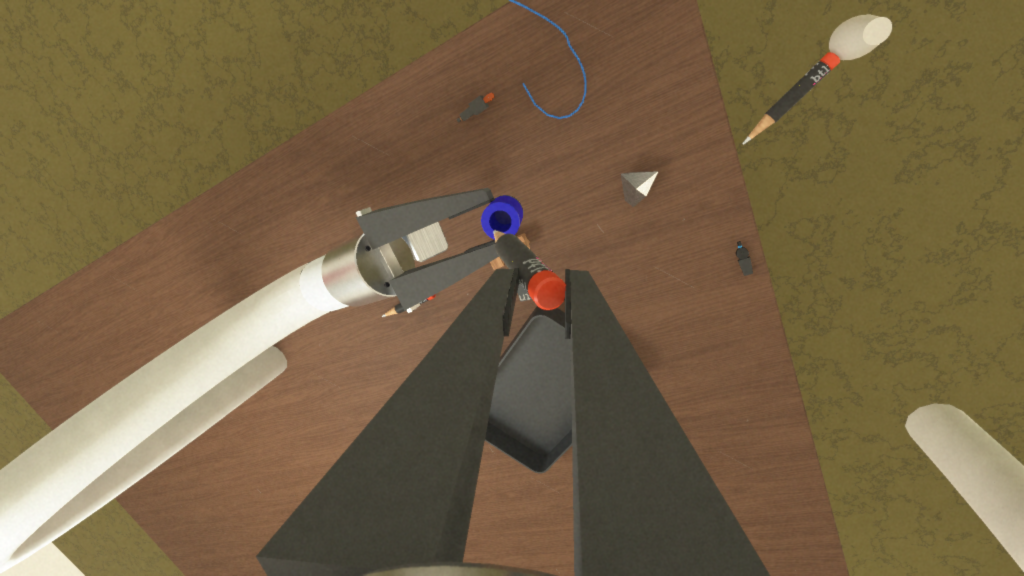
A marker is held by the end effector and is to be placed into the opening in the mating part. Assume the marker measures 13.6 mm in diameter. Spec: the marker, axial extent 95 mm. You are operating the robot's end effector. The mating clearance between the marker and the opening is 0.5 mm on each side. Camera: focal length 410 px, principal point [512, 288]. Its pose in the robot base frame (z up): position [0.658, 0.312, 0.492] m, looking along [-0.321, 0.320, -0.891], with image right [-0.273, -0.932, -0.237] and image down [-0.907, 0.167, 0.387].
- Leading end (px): [494, 231]
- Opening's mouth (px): [500, 221]
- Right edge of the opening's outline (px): [511, 221]
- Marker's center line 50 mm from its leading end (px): [518, 257]
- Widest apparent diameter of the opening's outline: 23 px
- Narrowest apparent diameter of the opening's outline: 22 px
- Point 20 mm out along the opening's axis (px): [495, 228]
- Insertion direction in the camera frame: [0.11, -0.37, 0.92]
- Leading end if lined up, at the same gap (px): [494, 231]
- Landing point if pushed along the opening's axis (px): [500, 222]

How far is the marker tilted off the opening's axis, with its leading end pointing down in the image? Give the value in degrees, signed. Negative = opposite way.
-1.3

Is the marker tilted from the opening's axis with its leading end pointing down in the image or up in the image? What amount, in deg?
Up, 1.3 degrees

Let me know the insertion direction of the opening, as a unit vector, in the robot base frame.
[0.01, 0.14, -0.99]

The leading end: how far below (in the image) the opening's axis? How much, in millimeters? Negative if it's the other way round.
0.2

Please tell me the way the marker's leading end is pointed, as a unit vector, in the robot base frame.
[0.13, 0.47, -0.87]

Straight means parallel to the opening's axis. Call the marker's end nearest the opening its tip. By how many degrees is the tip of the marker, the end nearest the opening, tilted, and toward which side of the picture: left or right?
21.6° to the left

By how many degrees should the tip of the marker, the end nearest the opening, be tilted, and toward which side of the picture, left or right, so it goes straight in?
21.6° to the right
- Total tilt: 21.6 degrees
